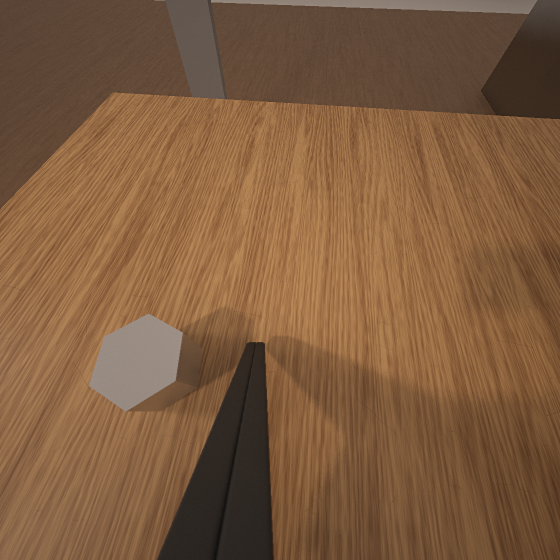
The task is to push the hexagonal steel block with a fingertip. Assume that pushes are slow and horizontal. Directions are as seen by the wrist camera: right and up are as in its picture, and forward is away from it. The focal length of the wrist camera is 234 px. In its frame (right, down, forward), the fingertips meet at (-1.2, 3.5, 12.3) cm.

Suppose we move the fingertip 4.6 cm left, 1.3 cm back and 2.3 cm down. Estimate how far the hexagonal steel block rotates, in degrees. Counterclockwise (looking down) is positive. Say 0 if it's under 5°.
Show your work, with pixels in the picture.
The push goes from (256, 346) to (154, 404).
In the picture, it goes mostly left.
The center of mass is at (154, 363). Projected to the push's height, it's at (159, 365).
The push's line passes below the center of mass.
Pushing left, below the center of mass, turns it clockwise.
Answer: -43

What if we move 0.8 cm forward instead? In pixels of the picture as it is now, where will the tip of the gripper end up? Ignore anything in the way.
(257, 342)
